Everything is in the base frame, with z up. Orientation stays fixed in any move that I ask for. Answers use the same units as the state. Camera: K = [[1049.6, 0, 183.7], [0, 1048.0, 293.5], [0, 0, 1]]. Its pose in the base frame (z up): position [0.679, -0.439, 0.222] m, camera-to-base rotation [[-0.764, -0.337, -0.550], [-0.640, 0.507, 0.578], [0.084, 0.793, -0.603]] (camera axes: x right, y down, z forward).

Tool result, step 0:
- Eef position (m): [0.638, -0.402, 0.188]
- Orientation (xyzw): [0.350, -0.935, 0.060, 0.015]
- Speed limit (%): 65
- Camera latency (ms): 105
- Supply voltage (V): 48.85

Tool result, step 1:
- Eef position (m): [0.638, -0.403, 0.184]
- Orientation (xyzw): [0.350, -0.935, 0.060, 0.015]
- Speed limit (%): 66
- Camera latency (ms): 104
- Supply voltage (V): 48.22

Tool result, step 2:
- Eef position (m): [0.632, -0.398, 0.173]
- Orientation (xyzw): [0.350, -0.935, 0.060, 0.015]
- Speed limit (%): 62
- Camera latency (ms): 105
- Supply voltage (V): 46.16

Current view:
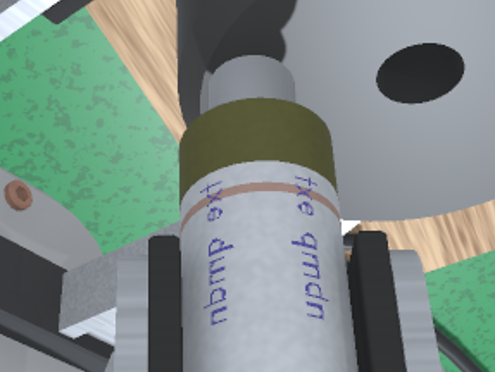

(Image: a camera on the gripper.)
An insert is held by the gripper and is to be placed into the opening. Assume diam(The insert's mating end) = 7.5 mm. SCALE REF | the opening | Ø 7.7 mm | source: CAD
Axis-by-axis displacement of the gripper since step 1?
[-0.006, 0.005, -0.011]
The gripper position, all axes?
[0.632, -0.398, 0.173]
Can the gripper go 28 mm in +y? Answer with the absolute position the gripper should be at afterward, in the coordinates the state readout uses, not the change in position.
[0.632, -0.370, 0.173]
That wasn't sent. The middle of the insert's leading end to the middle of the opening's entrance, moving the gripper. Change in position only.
[-0.012, -0.009, -0.001]
